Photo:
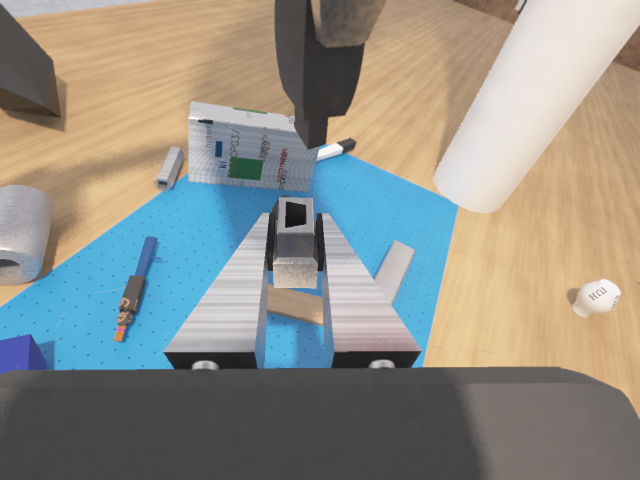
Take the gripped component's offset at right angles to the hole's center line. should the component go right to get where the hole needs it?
no
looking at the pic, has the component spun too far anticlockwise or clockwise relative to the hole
anticlockwise
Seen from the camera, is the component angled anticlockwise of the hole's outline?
Yes
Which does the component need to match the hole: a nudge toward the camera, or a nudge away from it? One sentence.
It needs a nudge away from the camera.
